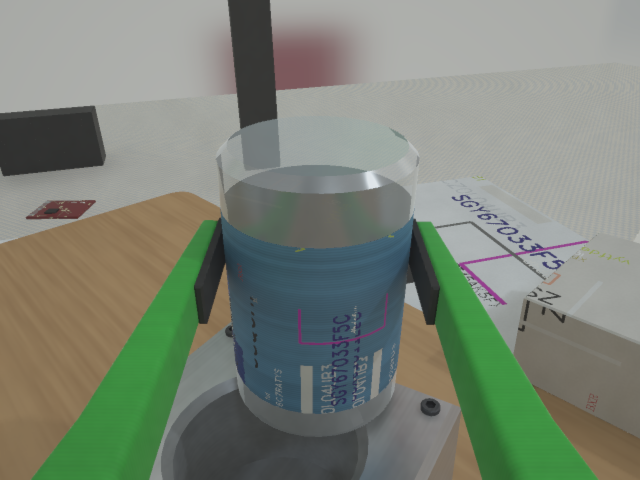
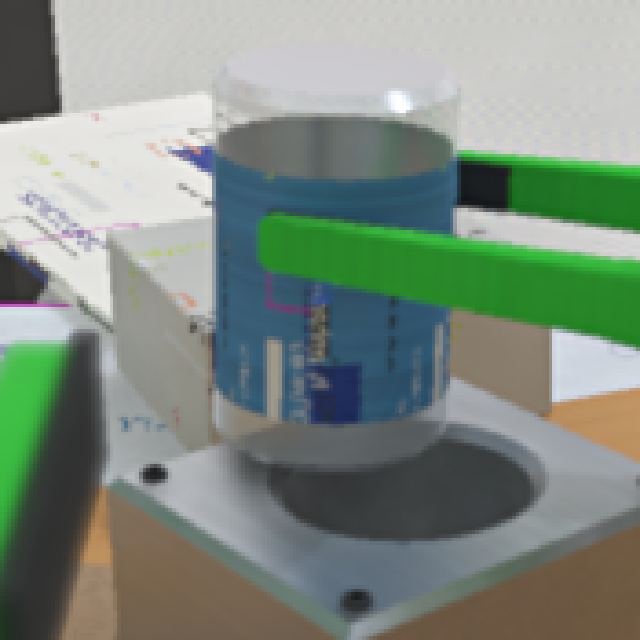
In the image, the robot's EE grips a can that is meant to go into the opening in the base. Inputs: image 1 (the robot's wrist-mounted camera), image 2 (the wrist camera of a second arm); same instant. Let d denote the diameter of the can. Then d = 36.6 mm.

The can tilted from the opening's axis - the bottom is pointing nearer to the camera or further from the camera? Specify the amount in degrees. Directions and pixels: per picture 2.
0.9 degrees nearer
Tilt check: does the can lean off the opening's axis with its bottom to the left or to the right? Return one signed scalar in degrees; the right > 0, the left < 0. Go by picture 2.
-3.0
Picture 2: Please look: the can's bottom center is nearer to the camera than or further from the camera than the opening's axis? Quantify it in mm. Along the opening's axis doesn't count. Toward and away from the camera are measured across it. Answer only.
16.0 mm further
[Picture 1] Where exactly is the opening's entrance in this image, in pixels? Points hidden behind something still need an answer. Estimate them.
[266, 439]
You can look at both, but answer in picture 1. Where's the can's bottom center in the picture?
[316, 378]
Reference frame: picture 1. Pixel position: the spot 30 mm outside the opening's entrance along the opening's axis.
[253, 321]
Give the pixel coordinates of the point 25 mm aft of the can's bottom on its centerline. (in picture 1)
[317, 291]
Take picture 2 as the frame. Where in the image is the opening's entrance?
[407, 477]
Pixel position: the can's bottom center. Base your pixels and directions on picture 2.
[330, 429]
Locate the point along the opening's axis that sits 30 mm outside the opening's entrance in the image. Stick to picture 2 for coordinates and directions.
[403, 291]
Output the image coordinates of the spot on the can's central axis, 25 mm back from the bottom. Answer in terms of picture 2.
[333, 280]
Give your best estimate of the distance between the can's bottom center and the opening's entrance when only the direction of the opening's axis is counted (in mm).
1.0
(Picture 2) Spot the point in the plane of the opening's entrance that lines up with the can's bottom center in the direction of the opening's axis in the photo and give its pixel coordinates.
[330, 435]
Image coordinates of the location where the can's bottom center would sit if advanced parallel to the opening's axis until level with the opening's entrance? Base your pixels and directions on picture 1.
[316, 381]
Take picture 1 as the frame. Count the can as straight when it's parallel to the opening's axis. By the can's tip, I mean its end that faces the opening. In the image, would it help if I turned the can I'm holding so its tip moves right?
Yes
